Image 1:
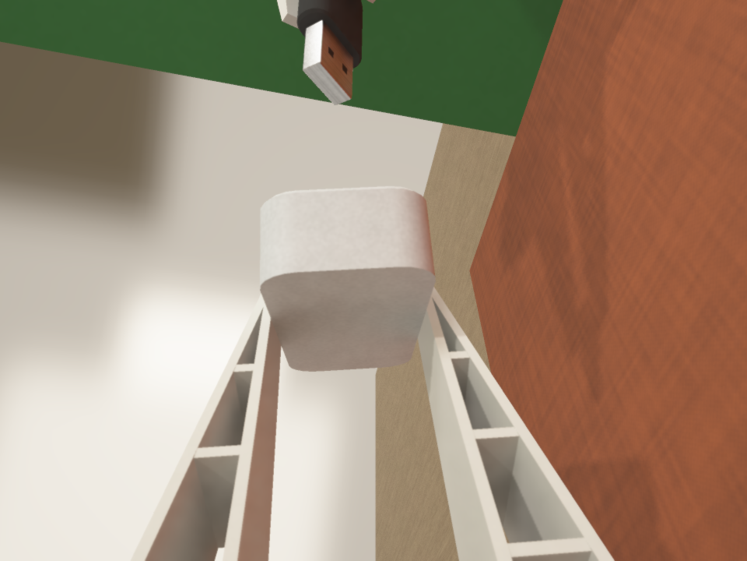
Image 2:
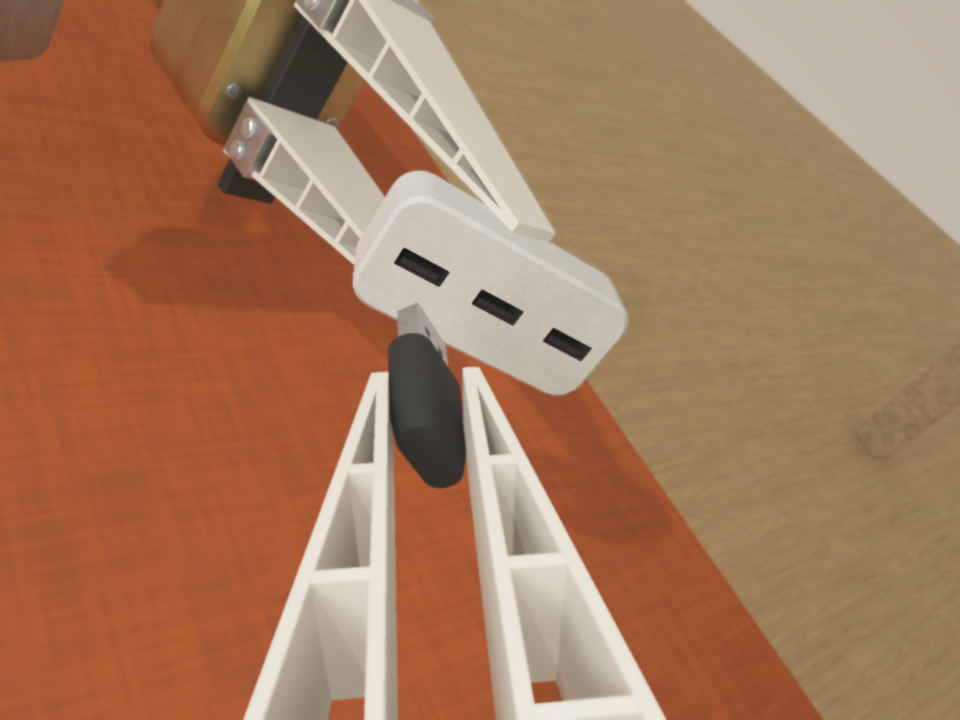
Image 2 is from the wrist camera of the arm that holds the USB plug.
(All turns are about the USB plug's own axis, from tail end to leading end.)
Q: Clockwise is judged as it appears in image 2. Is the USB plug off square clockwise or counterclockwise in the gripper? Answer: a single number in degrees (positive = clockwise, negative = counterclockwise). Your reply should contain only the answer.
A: -25
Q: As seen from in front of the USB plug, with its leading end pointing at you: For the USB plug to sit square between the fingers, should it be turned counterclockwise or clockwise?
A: Counterclockwise
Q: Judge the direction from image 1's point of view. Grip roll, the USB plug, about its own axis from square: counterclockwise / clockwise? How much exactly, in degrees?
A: Clockwise, 25 deg
